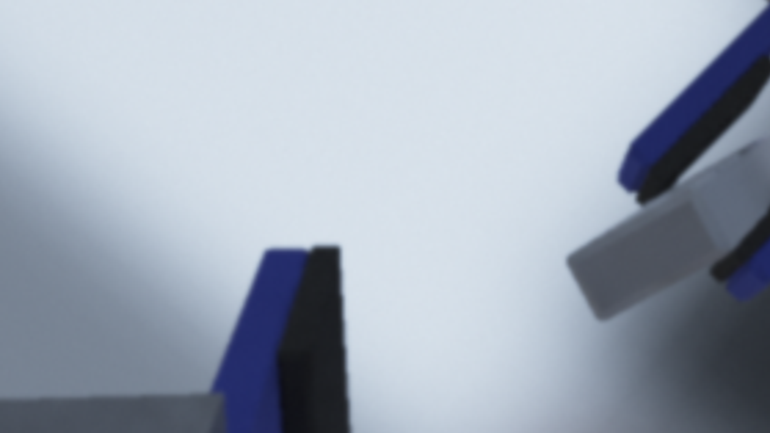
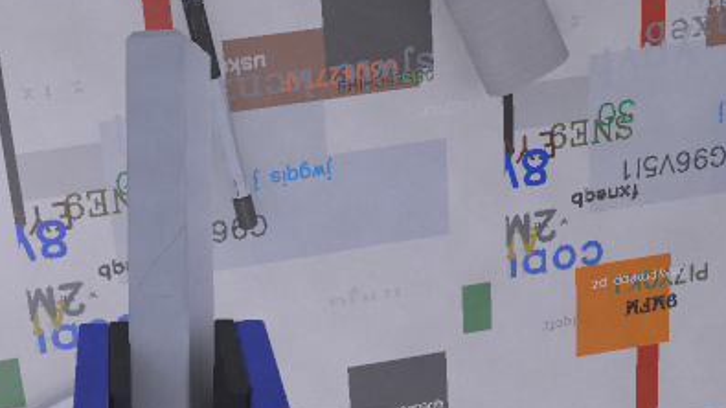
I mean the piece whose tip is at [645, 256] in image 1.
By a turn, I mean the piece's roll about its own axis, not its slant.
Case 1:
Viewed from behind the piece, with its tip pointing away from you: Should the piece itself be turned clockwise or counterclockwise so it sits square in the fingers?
clockwise
